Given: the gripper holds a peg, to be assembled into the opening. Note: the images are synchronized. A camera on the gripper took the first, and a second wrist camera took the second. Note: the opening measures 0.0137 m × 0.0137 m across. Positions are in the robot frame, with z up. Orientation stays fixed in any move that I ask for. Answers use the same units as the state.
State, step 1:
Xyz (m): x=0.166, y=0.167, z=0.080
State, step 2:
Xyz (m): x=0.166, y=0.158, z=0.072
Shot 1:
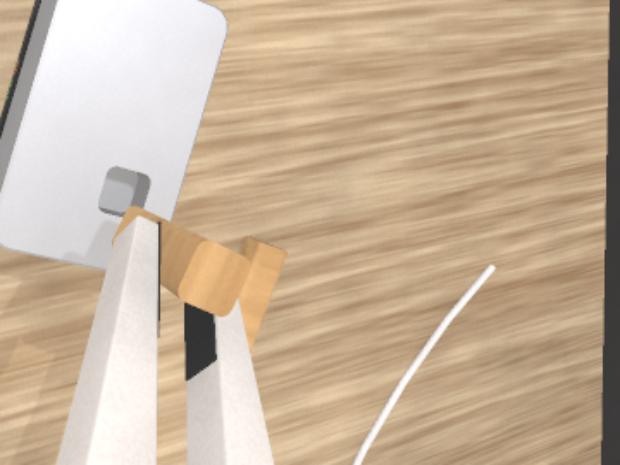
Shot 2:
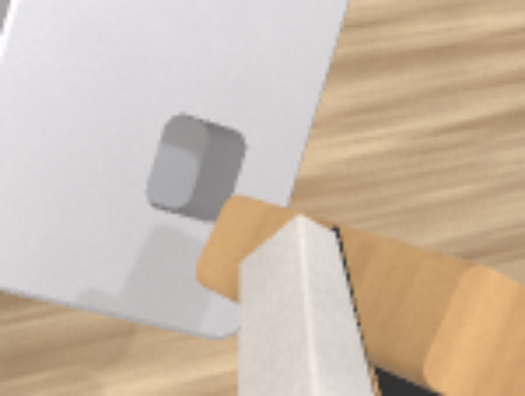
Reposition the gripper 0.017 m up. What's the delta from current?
x=0.000, y=0.000, z=0.017

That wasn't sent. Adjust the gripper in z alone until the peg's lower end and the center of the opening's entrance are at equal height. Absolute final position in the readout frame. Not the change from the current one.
x=0.166, y=0.158, z=0.055

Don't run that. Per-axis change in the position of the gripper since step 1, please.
x=0.000, y=-0.009, z=-0.008
